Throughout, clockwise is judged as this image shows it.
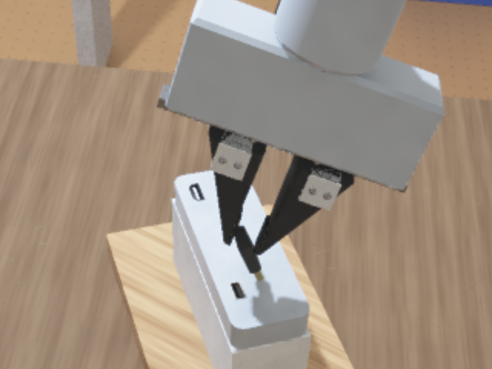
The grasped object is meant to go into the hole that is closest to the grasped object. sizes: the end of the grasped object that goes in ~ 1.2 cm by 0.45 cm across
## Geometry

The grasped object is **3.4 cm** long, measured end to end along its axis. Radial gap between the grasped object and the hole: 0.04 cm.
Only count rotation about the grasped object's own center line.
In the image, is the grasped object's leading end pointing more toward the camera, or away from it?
Away
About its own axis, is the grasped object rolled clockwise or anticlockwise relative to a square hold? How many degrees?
Anticlockwise, 25°
